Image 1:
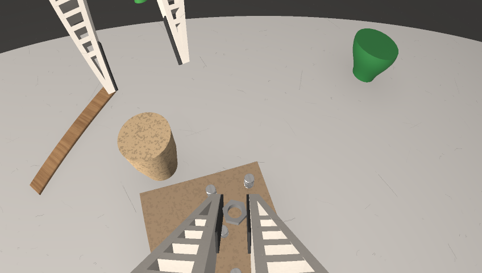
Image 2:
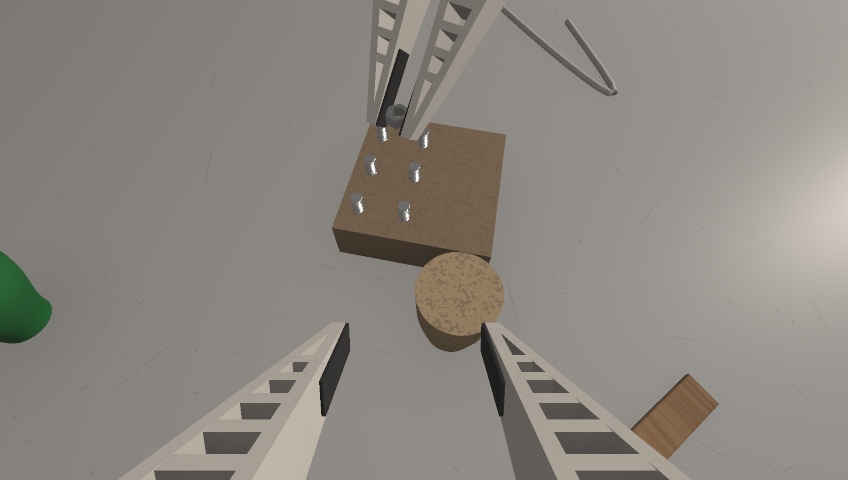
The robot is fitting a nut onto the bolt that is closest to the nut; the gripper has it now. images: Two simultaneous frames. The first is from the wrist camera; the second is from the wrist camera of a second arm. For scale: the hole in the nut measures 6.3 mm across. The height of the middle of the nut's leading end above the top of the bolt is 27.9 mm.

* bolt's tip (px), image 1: (222,229)
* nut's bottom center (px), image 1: (234,214)
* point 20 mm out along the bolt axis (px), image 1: (219,222)
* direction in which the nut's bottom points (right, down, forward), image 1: [-0.03, 0.50, 0.87]
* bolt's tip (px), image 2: (414,165)
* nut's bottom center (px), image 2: (398,121)
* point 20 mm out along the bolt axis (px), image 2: (414,136)
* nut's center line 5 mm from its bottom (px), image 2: (397,112)
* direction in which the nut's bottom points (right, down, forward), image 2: [0.00, 0.51, 0.86]
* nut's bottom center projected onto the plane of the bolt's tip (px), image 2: (399,163)
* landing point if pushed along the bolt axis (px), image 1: (235,226)
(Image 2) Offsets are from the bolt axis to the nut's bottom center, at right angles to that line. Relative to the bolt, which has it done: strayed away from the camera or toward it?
away
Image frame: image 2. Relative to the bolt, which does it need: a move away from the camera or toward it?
toward
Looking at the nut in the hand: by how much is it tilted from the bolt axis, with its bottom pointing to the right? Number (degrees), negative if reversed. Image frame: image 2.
2
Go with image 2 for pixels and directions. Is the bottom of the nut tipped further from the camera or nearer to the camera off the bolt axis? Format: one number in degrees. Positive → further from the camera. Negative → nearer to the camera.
-1
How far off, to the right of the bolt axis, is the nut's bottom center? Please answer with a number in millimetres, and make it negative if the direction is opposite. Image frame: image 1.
7
